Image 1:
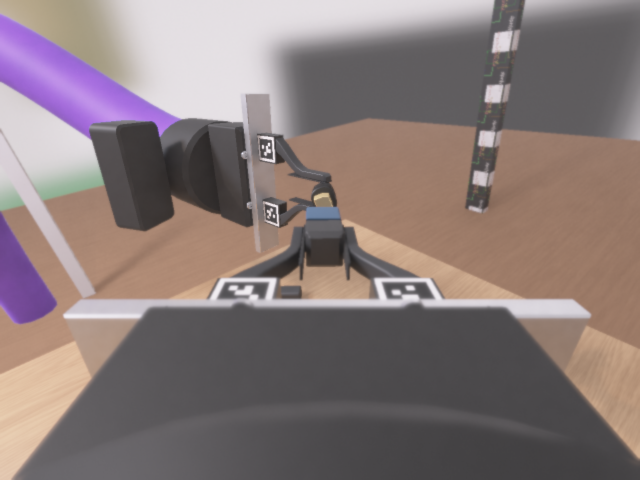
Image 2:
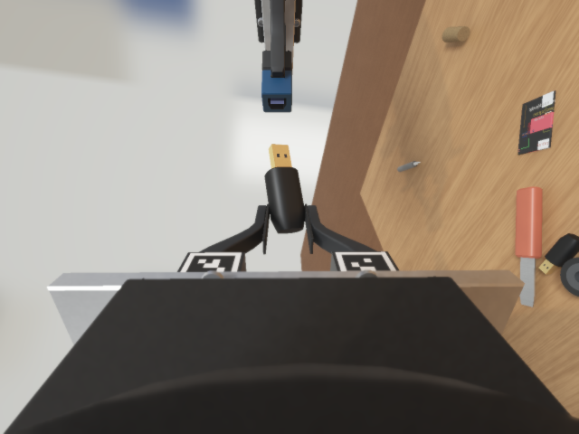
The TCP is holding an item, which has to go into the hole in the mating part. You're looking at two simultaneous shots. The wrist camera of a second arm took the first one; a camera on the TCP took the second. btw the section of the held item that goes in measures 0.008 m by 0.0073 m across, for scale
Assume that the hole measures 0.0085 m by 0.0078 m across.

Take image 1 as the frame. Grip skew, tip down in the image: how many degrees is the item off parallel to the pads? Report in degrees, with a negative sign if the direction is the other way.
-8
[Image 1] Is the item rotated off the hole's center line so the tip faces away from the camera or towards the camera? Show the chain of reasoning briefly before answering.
Tip at (323, 204)
30 mm back along its center line: (324, 195)
If it were straight, that would be at (322, 187)
The difference has a component of 7.6 px away from the camera
At about 1.69 px/mm, that's 7.6 / 1.69 = 4.5 mm
Its back end leans asin(4.5 / 30) = 9° that way, so its tip points towards the camera
Answer: Towards
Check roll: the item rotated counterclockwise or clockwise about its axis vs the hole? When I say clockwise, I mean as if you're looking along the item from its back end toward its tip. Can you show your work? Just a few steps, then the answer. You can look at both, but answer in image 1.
Across its tip, its midline runs from (316, 207) to (330, 202)
Matched to the hole, that would run from (316, 204) to (331, 204)
So it's rolled about 22° clockwise
Answer: Clockwise
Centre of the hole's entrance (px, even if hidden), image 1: (322, 222)
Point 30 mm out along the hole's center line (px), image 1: (320, 200)
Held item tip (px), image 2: (277, 148)
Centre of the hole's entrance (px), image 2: (277, 103)
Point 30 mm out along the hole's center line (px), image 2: (276, 161)
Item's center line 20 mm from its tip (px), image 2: (283, 189)
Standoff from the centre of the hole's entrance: 22.8 mm
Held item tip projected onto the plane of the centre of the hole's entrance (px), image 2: (277, 105)
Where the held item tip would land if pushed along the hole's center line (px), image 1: (325, 222)
